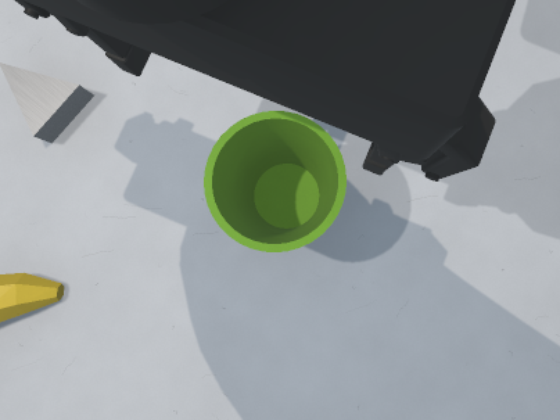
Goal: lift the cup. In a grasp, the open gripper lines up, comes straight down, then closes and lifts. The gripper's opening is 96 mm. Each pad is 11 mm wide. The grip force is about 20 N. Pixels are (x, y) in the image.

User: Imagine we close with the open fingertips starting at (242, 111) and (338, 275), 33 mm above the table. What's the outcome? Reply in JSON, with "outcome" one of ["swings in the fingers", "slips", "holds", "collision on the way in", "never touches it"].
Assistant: {"outcome": "holds"}
